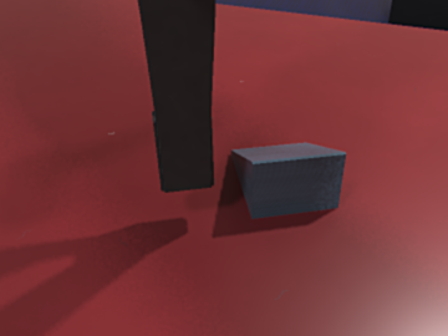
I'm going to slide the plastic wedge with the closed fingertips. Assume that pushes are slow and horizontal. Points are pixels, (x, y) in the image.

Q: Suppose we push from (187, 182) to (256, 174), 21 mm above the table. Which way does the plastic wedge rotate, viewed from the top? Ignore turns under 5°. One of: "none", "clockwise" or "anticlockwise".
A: anticlockwise
